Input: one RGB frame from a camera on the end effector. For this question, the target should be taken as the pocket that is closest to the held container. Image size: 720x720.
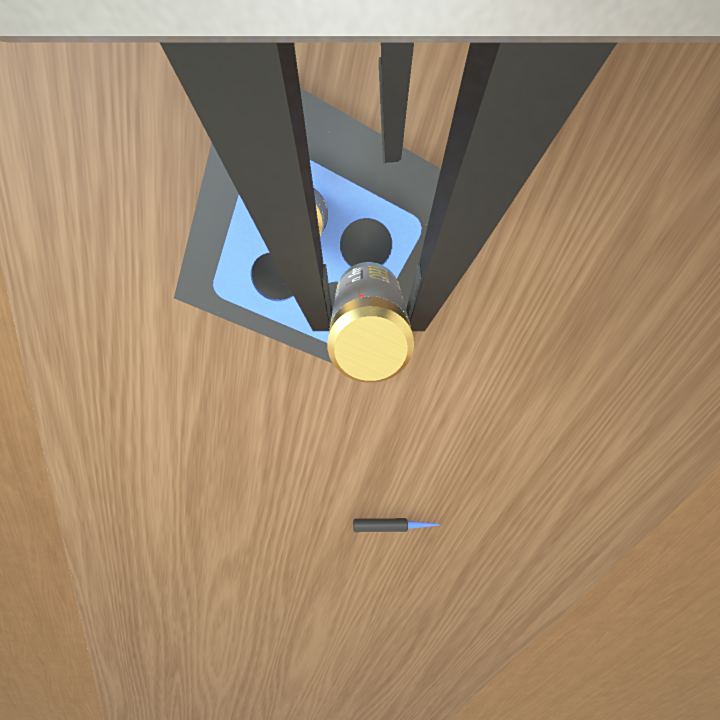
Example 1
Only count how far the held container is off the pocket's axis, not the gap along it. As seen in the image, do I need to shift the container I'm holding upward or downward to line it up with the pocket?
upward
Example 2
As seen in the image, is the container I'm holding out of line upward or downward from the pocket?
downward
